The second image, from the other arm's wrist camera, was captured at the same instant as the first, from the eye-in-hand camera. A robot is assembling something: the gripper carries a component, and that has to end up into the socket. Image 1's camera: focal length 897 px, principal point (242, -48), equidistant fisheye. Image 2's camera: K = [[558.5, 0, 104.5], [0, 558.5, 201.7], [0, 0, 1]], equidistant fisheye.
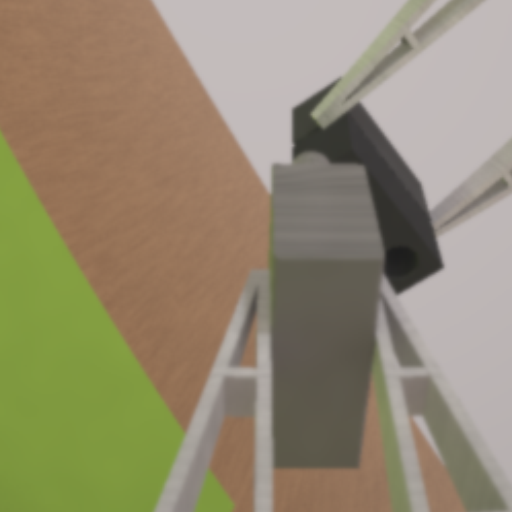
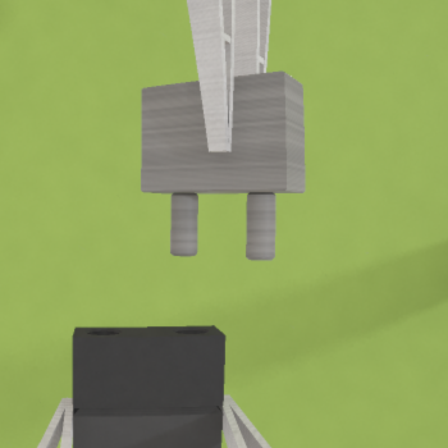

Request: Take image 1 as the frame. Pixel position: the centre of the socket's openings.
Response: (371, 229)
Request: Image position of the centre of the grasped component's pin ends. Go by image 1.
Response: (307, 220)
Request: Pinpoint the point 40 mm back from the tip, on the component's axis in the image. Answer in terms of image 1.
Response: (320, 370)
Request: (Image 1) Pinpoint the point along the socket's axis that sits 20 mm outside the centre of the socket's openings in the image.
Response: (380, 290)
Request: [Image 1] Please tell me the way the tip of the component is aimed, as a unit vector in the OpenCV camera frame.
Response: [0.02, -0.22, 0.98]
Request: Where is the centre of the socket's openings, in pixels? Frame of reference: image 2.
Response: (147, 331)
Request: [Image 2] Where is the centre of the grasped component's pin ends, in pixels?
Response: (220, 257)
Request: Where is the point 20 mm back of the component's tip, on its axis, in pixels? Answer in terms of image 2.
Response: (221, 171)
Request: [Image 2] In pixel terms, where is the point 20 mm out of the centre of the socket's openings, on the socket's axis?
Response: (147, 243)
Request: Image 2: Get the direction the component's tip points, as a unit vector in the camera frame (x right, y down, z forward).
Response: [-0.01, 1.00, -0.02]
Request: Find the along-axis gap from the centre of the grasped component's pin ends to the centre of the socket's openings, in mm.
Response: 16.5 mm
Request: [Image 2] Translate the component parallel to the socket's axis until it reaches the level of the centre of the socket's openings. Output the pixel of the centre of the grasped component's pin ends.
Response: (220, 327)
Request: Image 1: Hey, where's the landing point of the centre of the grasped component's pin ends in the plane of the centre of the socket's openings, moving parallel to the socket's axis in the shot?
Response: (305, 174)
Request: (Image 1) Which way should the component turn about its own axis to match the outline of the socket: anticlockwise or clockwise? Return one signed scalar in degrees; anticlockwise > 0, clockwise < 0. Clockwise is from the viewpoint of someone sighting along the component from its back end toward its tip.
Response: 37.5
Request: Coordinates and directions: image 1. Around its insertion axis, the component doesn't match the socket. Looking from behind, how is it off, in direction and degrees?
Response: Clockwise by 37.5°
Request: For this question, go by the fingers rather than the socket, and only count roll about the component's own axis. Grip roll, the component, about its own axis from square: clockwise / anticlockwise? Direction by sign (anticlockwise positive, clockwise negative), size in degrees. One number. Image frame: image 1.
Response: 0.0
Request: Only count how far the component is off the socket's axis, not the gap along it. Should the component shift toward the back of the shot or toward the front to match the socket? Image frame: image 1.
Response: Toward the back
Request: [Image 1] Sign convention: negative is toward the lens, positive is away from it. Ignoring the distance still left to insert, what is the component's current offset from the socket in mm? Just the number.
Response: -13.6
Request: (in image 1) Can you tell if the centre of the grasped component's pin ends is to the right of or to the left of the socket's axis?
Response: Left
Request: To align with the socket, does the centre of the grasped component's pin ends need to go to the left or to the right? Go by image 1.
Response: Right
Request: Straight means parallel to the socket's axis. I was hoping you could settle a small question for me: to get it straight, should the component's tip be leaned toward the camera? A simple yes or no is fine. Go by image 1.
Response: Yes
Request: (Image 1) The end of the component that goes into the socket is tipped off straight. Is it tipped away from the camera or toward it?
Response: away
